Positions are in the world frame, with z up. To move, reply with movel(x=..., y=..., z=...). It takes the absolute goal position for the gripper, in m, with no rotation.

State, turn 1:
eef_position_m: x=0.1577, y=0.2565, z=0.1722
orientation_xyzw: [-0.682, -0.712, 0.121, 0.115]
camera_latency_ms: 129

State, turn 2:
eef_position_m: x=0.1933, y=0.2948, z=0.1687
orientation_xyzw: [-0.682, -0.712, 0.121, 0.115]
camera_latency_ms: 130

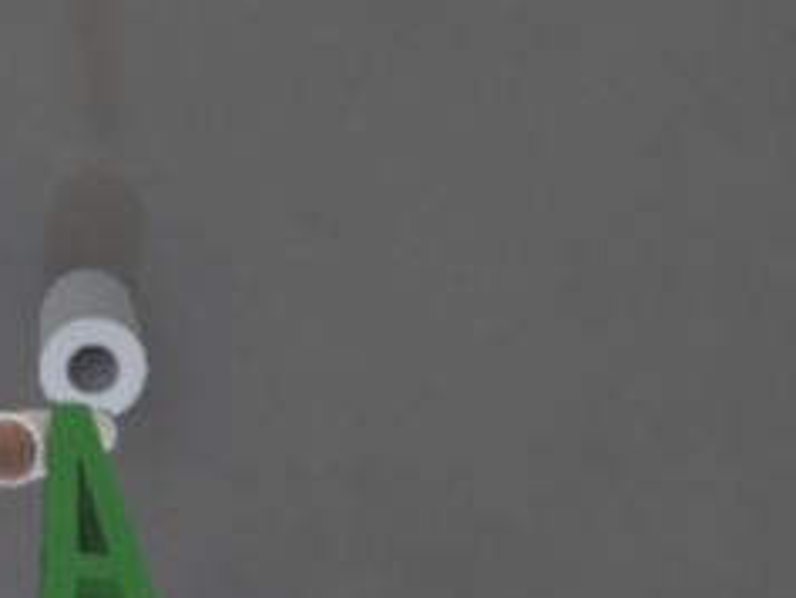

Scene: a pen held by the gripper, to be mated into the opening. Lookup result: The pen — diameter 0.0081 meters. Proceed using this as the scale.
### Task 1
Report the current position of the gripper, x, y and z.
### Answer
x=0.1933, y=0.2948, z=0.1687

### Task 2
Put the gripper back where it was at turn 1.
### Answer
movel(x=0.1577, y=0.2565, z=0.1722)

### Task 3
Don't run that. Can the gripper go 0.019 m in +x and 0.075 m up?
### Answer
movel(x=0.2123, y=0.2948, z=0.2437)
